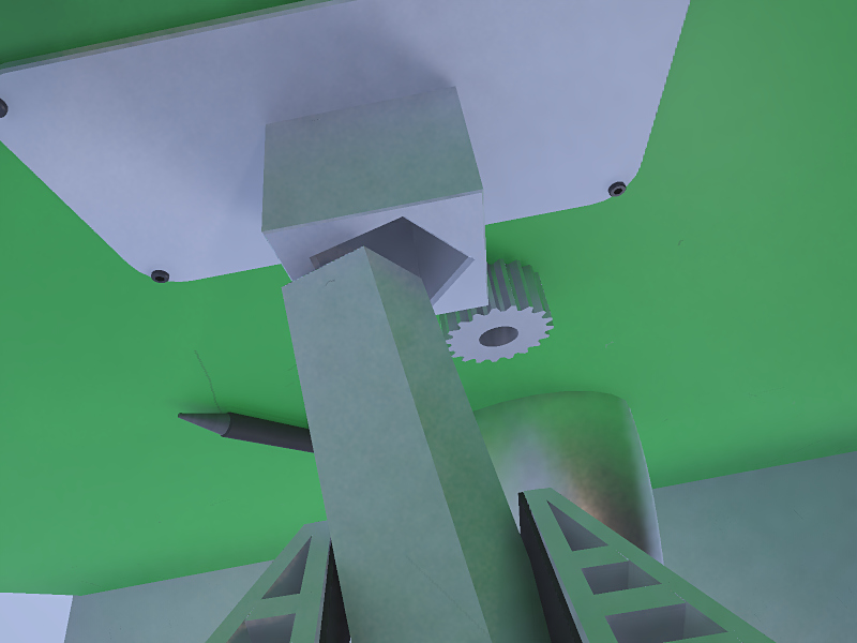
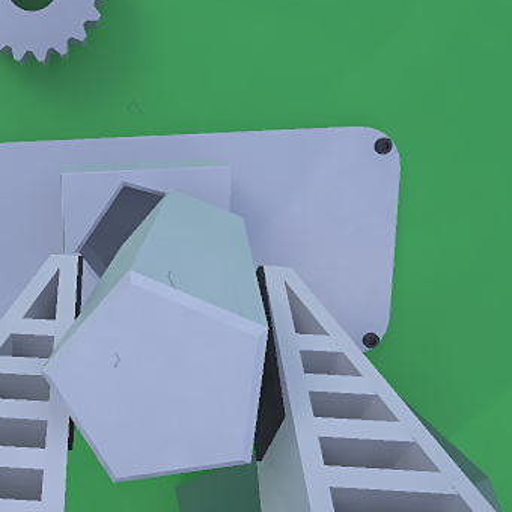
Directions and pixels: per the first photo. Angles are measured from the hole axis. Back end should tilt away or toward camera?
away

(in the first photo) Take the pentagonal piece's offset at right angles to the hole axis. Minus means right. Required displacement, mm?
-9.1 mm

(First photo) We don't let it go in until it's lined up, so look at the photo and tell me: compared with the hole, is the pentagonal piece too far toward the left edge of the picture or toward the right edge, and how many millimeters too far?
Toward the left edge, 9.1 mm

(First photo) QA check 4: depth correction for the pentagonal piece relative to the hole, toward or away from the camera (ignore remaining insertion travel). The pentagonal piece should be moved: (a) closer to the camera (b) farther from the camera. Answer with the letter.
a

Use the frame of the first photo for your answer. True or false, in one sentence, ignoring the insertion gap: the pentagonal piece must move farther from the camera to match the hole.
False, it must not move farther from the camera.

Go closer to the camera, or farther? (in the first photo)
Closer.

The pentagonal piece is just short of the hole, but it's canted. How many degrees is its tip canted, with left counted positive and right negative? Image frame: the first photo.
+9°

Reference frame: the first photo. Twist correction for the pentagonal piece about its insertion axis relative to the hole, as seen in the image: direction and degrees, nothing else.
counterclockwise 5°

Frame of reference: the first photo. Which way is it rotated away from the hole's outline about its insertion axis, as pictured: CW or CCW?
CW

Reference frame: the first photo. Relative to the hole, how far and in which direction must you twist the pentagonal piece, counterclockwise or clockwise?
Twist it 5° counterclockwise.
